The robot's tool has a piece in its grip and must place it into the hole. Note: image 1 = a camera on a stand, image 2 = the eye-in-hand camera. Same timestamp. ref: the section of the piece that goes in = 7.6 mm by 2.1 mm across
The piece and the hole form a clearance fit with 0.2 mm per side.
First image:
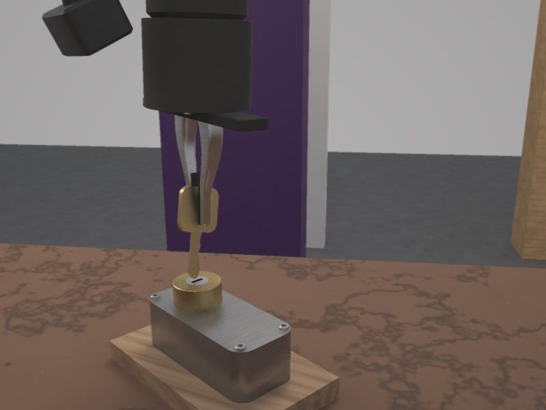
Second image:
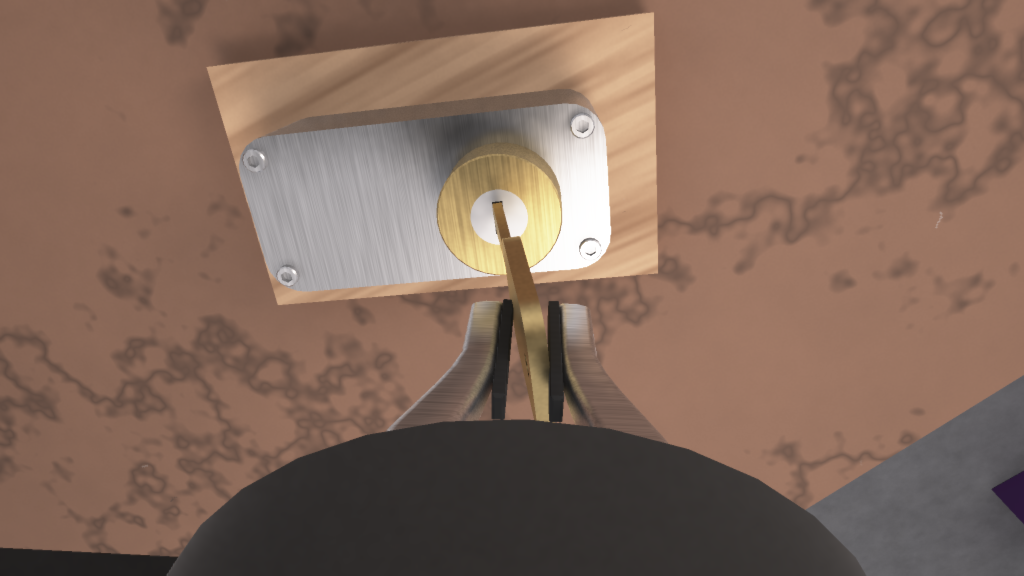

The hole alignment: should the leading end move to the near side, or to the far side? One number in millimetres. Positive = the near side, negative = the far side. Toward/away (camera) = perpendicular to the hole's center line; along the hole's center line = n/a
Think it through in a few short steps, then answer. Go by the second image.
The second image: leading end at (497, 210), hole at (499, 217)
The first image: leading end at (193, 278), hole at (197, 280)
Let g be the gap along the axis, d the offset away from the second image's camera, and s the offset to the right in the second image
s ≈ -0.8 mm
In the second image it looks -1.4 mm out along the axis: 0.31 g + 0.95 d + 0.01 s = -1.4
In the first image it looks 1.5 mm out along the axis: 0.91 g + 0.11 d + 0.4 s = 1.5
Solving: g = 2.3 mm, d = -2.2 mm
=> -2.2

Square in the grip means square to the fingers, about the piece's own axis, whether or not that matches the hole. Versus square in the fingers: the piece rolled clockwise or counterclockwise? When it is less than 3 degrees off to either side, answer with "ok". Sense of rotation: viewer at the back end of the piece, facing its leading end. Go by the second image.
Counterclockwise

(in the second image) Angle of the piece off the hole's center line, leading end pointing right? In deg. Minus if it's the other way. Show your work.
Leading end at (497, 210)
50 mm back along its center line: (536, 363)
If it were straight, that would be at (474, 305)
The difference has a component of 75.3 px right
At about 6.2 px/mm, that's 75.3 / 6.2 = 12.1 mm
Its back end leans asin(12.1 / 50) = 14° that way, so its leading end points left
=> -14

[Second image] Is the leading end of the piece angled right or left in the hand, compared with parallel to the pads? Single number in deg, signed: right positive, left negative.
-11

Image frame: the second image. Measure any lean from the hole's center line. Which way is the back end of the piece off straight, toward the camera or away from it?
Away from the camera, by 11°.

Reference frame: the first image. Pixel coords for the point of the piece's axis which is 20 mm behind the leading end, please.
(196, 245)

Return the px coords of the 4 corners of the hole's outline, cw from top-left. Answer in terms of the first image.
(190, 281), (201, 278), (203, 279), (193, 283)

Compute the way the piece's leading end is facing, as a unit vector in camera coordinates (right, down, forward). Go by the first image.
[-0.07, 1.00, 0.00]

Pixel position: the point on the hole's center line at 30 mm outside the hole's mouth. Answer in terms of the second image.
(488, 265)

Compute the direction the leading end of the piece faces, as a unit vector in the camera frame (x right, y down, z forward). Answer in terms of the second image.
[-0.15, -0.61, 0.78]

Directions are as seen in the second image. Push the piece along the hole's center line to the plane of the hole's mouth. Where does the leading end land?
(497, 207)

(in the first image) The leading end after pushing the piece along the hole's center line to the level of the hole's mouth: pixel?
(193, 281)

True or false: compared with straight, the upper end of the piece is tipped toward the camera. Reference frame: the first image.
False

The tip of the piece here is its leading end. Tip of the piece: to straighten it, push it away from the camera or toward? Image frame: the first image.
Away

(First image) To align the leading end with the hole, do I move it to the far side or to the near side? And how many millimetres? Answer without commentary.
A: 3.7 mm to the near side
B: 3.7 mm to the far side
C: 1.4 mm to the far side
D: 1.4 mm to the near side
C

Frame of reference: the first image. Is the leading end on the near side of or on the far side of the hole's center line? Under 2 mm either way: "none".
none
